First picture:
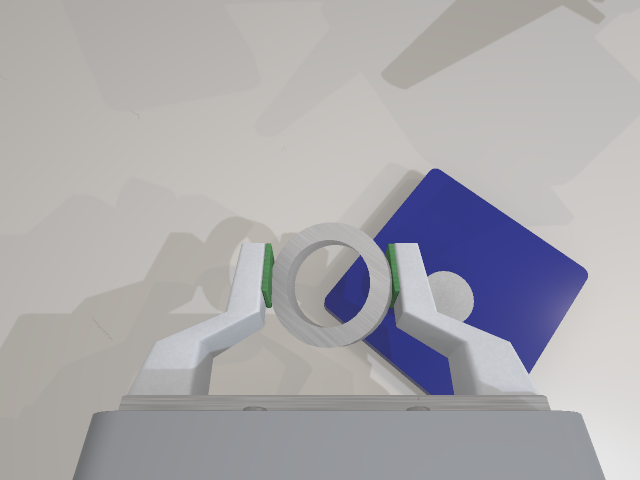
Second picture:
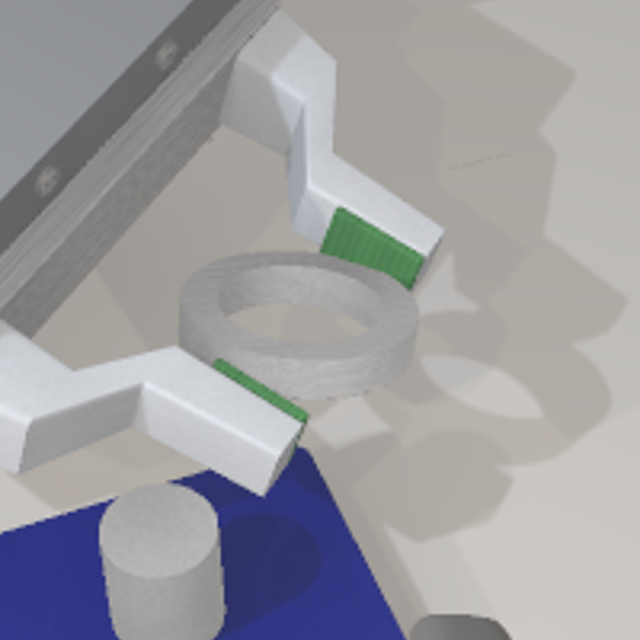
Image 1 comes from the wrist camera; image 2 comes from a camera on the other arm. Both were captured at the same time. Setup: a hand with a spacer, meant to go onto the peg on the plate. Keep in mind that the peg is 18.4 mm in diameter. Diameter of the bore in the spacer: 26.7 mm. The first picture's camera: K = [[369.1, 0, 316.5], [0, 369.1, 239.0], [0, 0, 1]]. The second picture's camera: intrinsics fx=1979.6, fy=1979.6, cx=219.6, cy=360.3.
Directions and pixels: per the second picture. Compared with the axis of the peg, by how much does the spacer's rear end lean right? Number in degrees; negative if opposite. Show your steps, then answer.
Leading end at [296, 341]
10 mm back along its center line: [301, 286]
If it were straight, that would be at [294, 298]
The difference has a component of 7.9 px right
At about 6.32 px/mm, that's 7.9 / 6.32 = 1.2 mm
Its rear end leans asin(1.2 / 10) = 7° that way, so its leading end points left
=> 7

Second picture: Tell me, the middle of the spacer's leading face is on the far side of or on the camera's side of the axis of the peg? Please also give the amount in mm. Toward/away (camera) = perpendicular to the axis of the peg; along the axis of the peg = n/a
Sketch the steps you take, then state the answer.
The second picture: leading end at [296, 341], peg at [158, 529]
The first picture: leading end at [333, 285], peg at [446, 297]
Let g be the gap along the axis, d the offset away from the second picture's camera, and s the offset to the right in the second picture
s ≈ 23.8 mm
In the second picture it looks 27.3 mm out along the axis: 0.62 g + 0.78 d - 0.05 s = 27.3
In the first picture it looks -29.0 mm out along the axis: 0.36 g - 0.92 d - 0.15 s = -29.0
Solving: g = 7.5 mm, d = 30.6 mm
=> far side, 30.6 mm

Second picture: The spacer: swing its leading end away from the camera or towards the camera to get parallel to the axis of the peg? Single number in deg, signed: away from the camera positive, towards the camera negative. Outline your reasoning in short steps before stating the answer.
Leading end at [296, 341]
10 mm back along its center line: [301, 286]
If it were straight, that would be at [294, 298]
The difference has a component of 13.6 px away from the camera
At about 4.47 px/mm, that's 13.6 / 4.47 = 3.0 mm
Its rear end leans asin(3.0 / 10) = 17° that way, so its leading end points towards the camera
=> 17
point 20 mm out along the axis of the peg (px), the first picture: [469, 286]
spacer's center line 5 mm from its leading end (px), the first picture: [328, 283]
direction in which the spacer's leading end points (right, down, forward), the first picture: [0.32, 0.23, 0.92]
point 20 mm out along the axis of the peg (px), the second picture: [148, 444]
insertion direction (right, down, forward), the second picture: [0.05, 0.68, 0.73]
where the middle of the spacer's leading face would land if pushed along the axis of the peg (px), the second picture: [297, 372]
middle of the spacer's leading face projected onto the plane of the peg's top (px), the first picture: [332, 289]
